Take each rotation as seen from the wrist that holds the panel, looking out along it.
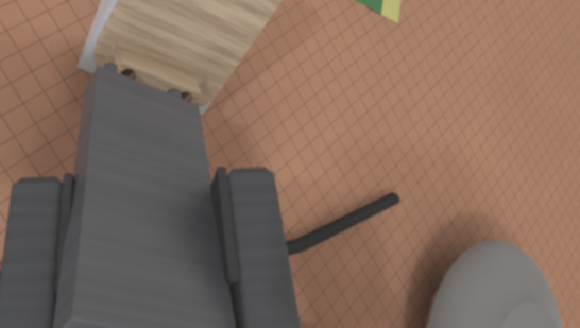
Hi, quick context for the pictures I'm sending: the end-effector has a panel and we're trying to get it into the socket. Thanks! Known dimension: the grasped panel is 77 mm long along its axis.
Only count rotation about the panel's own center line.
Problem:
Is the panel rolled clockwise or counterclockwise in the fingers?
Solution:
clockwise

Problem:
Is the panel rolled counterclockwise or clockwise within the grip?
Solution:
clockwise
